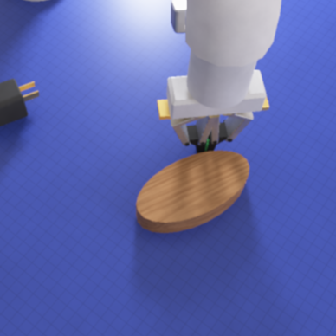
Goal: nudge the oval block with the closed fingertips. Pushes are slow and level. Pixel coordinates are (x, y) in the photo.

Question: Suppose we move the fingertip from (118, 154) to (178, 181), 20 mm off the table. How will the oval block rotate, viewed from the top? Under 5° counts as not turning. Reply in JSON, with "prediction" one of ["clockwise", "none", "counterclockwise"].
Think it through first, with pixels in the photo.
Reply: In the photo, it goes mostly right.
The center of mass is at (192, 191). Projected to the push's height, it's at (193, 187).
The push's line passes through the center of mass.
Pushing right, through the center of mass, slides it with almost no turn.
Answer: {"prediction": "none"}
